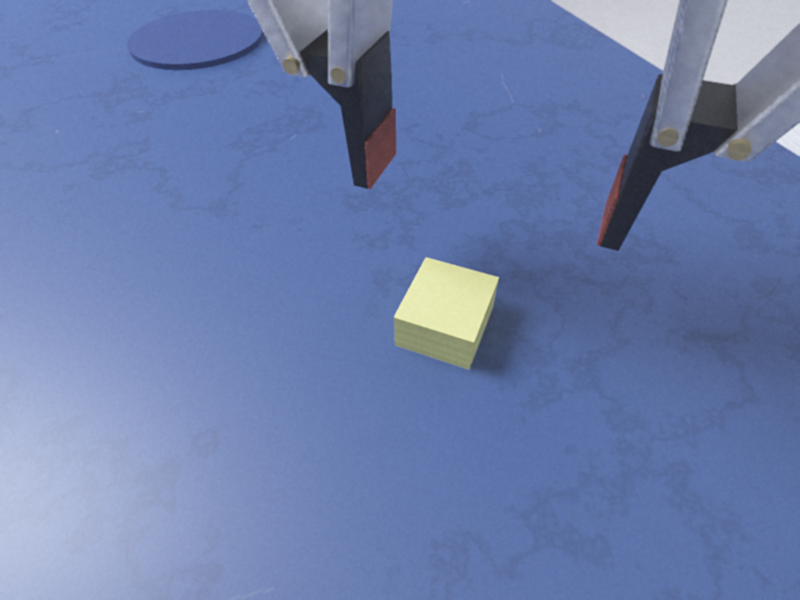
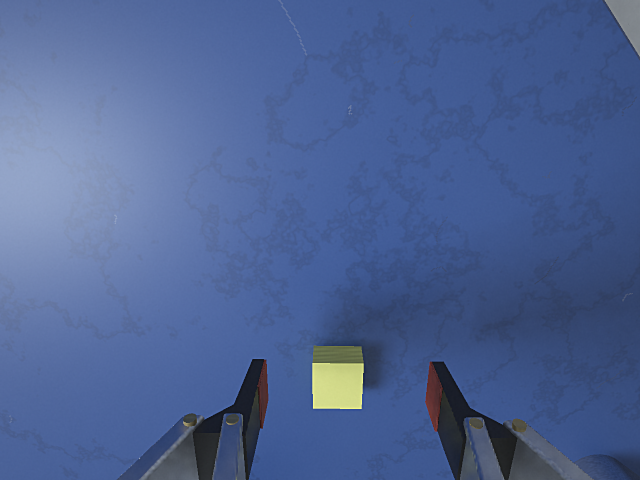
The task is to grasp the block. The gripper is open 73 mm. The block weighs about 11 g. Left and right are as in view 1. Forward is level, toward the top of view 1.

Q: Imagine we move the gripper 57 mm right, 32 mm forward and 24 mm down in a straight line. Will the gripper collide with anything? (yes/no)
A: no
